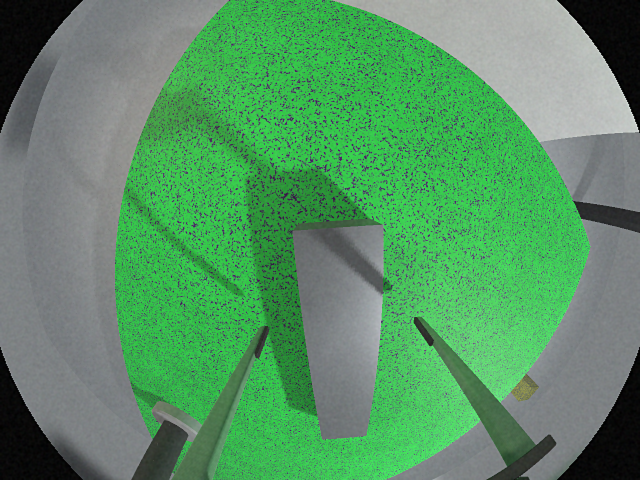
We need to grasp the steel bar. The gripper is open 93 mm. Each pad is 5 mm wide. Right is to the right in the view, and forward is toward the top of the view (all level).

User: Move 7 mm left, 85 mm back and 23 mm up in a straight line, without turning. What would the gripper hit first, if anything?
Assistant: Nothing
